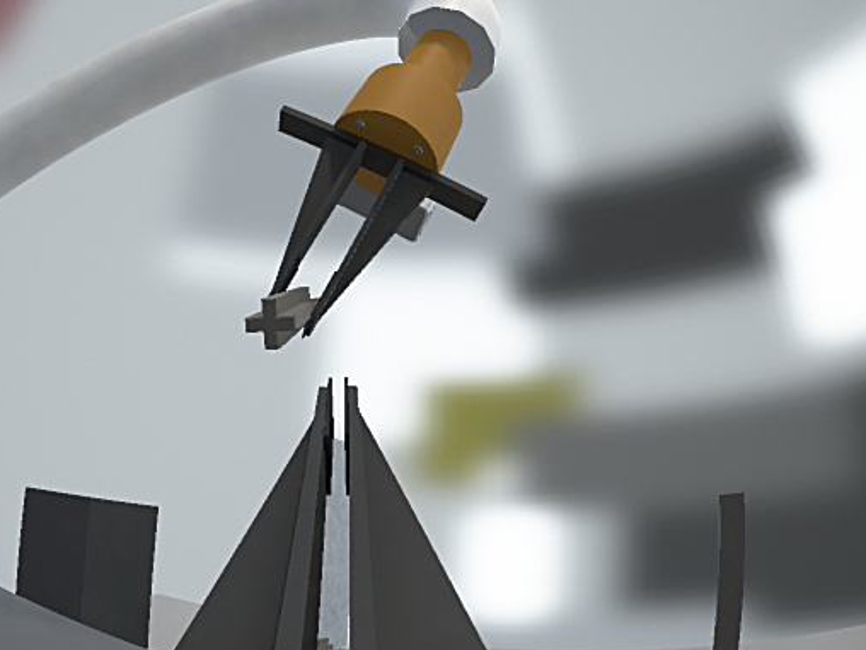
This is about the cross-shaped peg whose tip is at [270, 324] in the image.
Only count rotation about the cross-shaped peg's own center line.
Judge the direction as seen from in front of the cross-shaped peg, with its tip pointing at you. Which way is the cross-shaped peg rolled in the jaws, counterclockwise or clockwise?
counterclockwise
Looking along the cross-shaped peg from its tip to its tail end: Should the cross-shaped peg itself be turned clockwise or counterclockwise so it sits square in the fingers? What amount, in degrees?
clockwise, 29.4 degrees
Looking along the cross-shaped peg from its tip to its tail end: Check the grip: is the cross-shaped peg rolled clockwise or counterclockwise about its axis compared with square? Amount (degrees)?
counterclockwise, 29.4 degrees
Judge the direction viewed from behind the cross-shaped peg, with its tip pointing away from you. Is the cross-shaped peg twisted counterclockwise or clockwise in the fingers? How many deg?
clockwise, 29.4 degrees
